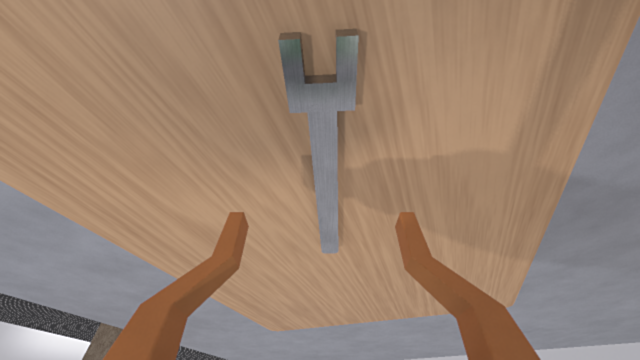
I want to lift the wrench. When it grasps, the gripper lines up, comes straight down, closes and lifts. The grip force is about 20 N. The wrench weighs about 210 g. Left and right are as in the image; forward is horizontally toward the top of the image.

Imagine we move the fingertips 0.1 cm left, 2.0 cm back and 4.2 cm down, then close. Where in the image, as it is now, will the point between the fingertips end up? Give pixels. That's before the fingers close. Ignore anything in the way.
(319, 183)

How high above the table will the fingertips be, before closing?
1.4 cm

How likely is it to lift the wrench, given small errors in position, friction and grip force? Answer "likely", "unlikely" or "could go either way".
unlikely

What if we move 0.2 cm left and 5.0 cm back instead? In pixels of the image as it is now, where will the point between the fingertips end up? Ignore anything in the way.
(317, 268)

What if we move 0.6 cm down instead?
(321, 208)

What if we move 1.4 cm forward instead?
(321, 200)

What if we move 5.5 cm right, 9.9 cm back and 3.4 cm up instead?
(407, 354)
